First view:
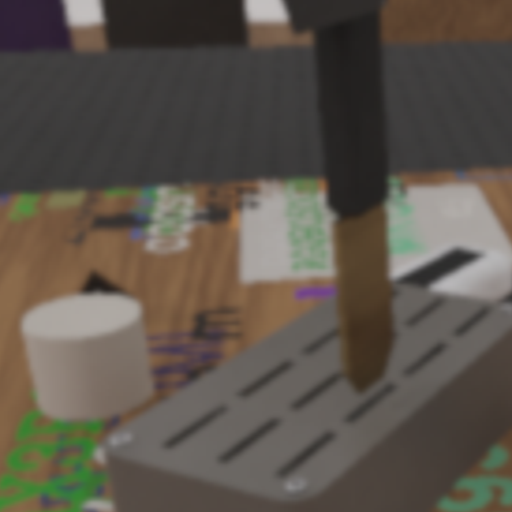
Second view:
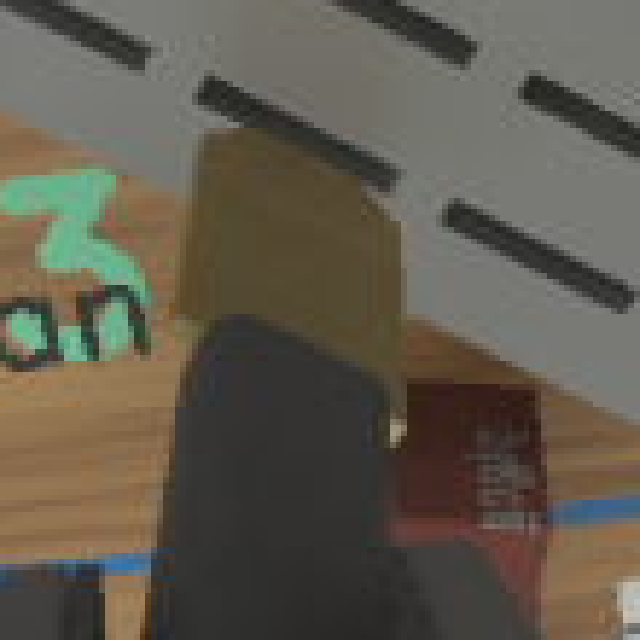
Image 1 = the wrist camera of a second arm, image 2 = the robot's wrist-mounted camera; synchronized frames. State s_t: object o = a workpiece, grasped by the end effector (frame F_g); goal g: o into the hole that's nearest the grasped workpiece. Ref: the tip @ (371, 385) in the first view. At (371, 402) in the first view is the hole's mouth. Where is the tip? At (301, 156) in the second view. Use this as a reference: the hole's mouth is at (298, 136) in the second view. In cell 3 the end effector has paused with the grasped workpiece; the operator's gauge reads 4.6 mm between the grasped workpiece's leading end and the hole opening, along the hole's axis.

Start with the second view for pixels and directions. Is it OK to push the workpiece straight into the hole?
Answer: Yes. It's lined up and straight, so slide it straight in.
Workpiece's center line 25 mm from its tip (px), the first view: (365, 295)
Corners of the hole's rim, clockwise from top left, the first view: (341, 420), (388, 383), (399, 385), (352, 423)
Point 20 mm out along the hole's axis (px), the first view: (366, 331)
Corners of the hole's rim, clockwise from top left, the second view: (207, 73), (404, 172), (388, 197), (192, 100)
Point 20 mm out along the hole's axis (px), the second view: (292, 218)
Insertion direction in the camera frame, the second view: [0.08, -0.45, 0.89]
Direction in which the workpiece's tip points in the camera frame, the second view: [0.08, -0.45, 0.89]
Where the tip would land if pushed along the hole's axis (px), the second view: (303, 138)
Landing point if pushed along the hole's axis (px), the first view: (372, 401)
